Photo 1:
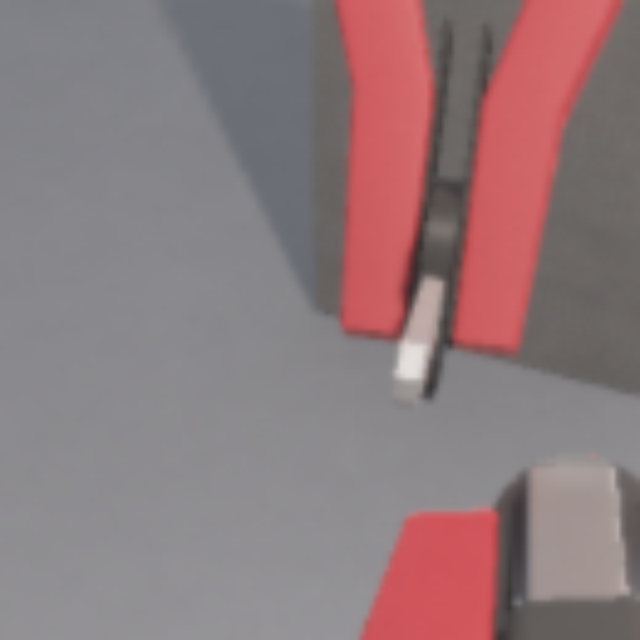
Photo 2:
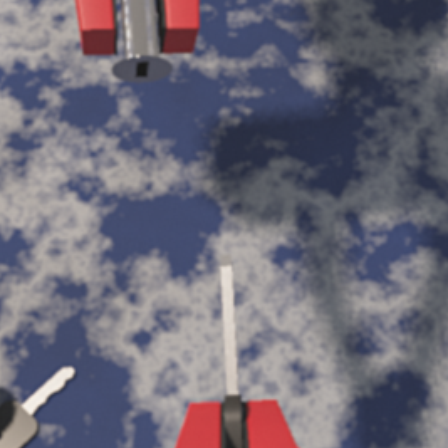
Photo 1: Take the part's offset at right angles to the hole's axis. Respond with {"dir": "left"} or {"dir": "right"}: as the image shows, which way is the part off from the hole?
{"dir": "left"}
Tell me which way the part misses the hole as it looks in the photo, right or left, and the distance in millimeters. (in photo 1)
Left, 14.9 millimeters
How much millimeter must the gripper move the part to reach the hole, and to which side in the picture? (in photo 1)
14.9 mm to the right
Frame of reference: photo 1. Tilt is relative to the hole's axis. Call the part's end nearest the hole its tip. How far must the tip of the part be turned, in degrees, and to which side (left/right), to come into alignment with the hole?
2 degrees, right
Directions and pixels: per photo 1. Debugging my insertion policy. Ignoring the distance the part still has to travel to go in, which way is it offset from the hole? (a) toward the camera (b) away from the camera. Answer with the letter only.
b
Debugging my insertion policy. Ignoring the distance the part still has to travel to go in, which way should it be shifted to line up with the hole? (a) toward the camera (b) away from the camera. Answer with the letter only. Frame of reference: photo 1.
a
